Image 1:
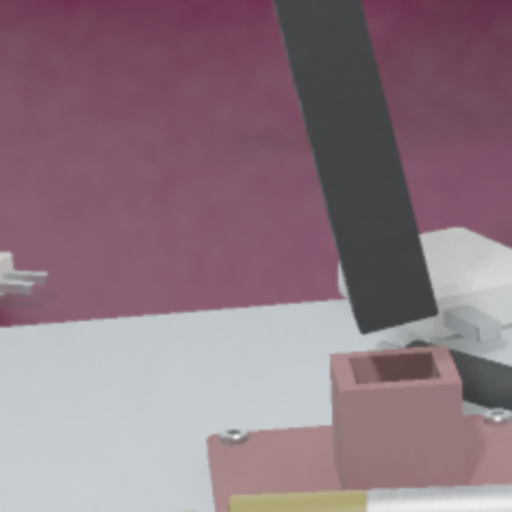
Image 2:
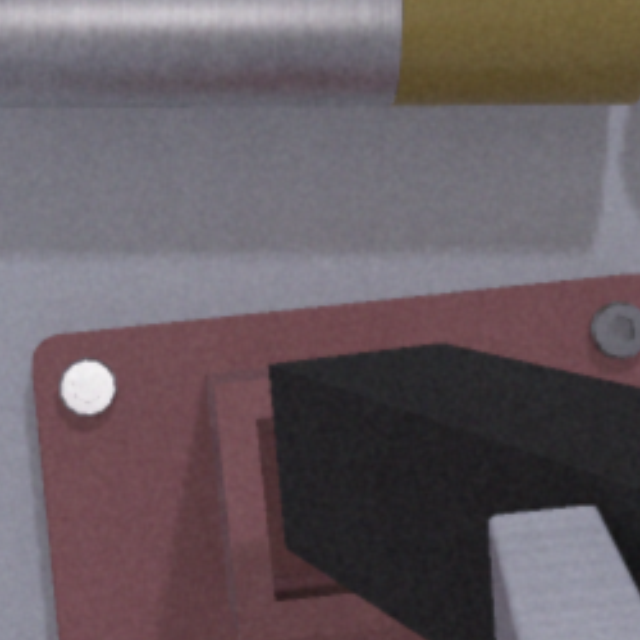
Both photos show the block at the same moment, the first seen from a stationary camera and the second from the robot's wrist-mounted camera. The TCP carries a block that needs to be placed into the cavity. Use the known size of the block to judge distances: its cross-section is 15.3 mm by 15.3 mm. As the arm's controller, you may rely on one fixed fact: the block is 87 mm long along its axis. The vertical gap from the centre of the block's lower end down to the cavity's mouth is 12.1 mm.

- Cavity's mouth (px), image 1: [394, 367]
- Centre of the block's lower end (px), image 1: [396, 317]
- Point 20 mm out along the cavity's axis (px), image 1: [390, 268]
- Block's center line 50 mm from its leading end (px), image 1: [332, 64]
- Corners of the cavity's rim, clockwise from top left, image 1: [348, 357], [431, 351], [441, 378], [356, 384]
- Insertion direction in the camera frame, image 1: [0.04, 0.97, 0.24]
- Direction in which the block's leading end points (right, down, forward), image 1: [0.24, 0.95, 0.18]
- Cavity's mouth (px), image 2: [355, 500]
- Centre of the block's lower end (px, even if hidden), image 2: [362, 443]
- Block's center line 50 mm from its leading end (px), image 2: [623, 551]
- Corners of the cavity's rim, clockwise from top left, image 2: [255, 418], [435, 399], [455, 581], [275, 601]
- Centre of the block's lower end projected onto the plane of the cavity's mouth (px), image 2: [346, 433]
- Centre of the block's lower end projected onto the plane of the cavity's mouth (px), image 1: [398, 377]

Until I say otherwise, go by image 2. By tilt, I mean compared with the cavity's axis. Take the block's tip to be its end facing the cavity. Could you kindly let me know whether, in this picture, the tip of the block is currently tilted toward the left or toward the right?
The tip is tilted toward the left.

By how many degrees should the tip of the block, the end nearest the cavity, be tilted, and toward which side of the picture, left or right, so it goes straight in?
11.6° to the right

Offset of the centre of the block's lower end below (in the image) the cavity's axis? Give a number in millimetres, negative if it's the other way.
-6.0

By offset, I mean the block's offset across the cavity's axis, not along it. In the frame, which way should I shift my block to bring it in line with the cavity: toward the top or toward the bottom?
bottom

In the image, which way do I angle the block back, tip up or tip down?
Tip down

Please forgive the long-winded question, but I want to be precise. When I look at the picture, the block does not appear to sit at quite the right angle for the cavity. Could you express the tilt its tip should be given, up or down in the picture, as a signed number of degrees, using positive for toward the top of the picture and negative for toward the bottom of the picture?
-3.1°

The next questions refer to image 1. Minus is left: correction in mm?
-0.7 mm

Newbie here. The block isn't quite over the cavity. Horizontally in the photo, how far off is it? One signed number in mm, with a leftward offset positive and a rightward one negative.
-0.7 mm
